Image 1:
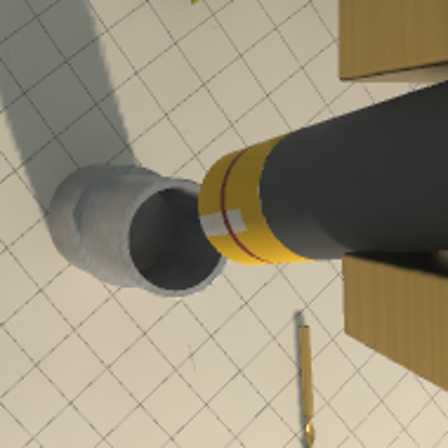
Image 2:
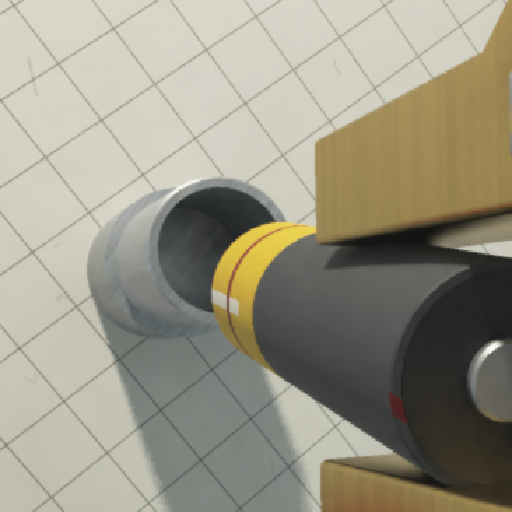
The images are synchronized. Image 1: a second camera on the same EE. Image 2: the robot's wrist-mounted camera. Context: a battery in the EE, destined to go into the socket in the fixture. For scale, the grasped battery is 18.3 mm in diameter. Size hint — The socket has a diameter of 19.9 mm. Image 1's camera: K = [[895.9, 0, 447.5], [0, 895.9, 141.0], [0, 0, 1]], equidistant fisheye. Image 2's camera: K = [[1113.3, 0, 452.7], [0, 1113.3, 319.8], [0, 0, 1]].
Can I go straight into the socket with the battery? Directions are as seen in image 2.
Not yet. Swing the battery's tail end 8 degrees toward the top of the picture, pivoting on its tip. Move the battery 8.0 mm toward the top of the picture. Then guide it straight in.

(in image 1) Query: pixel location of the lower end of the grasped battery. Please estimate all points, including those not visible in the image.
(250, 207)

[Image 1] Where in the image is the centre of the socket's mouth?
(177, 239)

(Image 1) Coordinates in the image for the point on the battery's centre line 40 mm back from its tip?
(393, 178)

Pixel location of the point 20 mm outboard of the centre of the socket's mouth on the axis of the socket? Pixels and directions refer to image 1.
(216, 249)

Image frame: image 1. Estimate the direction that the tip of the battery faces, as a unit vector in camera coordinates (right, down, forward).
[-0.61, 0.15, 0.78]

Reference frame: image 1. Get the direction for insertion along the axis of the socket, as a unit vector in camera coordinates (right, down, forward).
[-0.60, 0.01, 0.80]

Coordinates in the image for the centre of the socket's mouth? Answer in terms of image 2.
(222, 250)

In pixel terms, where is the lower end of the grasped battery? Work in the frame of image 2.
(282, 293)

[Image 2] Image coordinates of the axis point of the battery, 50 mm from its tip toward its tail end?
(428, 349)

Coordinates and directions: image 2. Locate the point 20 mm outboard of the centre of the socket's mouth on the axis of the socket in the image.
(254, 239)

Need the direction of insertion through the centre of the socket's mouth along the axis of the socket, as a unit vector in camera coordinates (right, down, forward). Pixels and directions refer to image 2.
[-0.42, 0.02, 0.91]

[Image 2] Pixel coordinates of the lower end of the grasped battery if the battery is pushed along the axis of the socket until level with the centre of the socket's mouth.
(221, 301)

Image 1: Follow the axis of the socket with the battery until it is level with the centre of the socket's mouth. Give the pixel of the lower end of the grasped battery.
(177, 197)
